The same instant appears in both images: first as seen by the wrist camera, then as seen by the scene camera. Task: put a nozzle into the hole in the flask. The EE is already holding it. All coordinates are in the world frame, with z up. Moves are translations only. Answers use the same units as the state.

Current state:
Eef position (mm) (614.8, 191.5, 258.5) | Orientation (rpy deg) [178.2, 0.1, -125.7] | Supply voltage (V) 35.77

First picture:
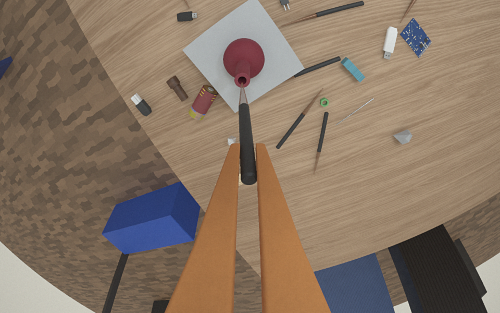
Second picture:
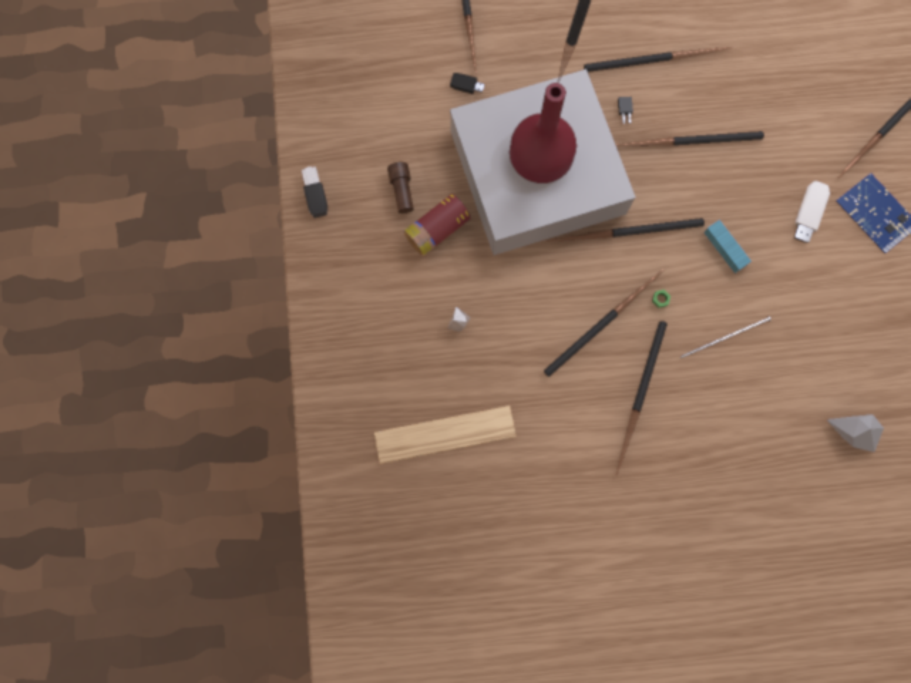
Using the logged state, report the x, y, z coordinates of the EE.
(614.8, 191.5, 258.5)

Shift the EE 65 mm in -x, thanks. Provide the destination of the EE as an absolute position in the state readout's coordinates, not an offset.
(549.8, 191.5, 258.5)

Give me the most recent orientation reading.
[178.2, 0.1, -125.7]

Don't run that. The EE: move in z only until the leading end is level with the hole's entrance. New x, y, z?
(614.8, 191.5, 246.6)
